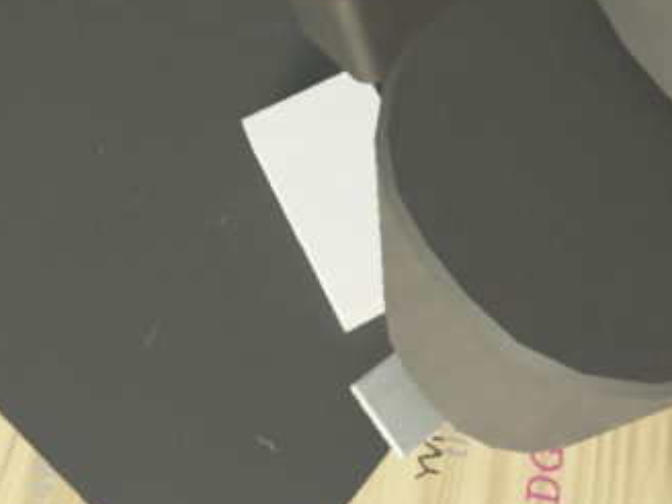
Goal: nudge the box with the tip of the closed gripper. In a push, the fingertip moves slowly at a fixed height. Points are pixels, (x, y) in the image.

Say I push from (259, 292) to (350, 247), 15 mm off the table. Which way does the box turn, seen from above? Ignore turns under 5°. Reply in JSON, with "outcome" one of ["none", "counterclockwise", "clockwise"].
{"outcome": "counterclockwise"}
